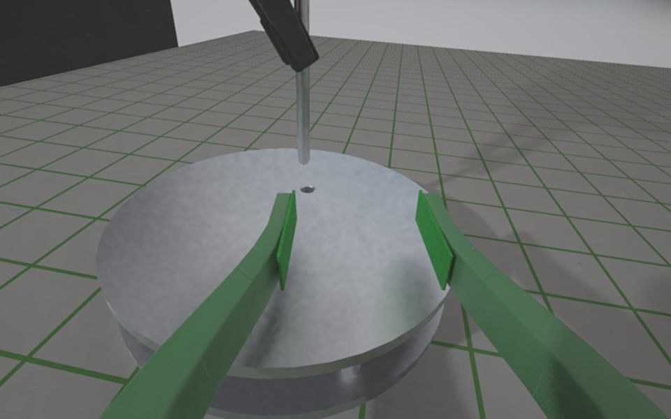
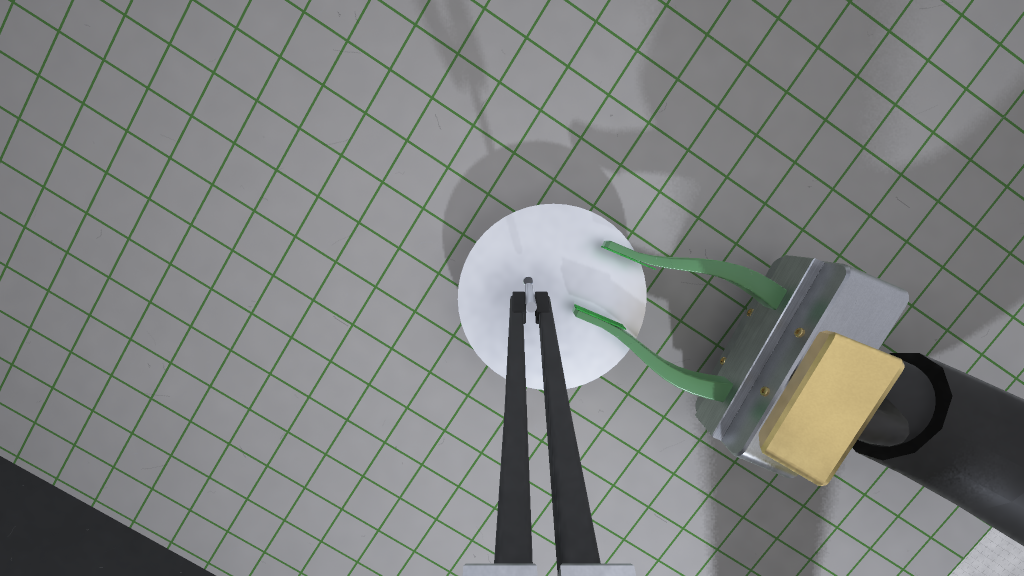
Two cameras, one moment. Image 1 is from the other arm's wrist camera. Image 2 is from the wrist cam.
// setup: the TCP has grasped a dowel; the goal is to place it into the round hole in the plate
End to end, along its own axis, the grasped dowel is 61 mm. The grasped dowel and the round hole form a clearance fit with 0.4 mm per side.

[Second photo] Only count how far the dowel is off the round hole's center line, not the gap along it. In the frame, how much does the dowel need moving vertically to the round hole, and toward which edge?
1.6 mm, toward the top edge
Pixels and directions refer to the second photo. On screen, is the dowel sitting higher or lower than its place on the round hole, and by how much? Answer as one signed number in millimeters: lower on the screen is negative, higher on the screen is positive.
-1.6 mm
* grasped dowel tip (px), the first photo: (303, 164)
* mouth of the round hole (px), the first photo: (307, 189)
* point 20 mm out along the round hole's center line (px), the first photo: (308, 140)
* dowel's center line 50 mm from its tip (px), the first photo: (301, 6)
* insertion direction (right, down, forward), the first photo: [-0.06, 0.84, 0.54]
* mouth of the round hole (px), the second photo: (528, 281)
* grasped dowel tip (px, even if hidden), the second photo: (528, 286)
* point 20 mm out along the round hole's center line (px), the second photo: (529, 285)
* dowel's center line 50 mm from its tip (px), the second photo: (530, 302)
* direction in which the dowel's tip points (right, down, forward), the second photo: [0.03, -0.14, 0.99]
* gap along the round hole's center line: 0.0109 m
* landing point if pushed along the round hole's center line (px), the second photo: (528, 283)
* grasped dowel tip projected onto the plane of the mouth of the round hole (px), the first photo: (303, 189)
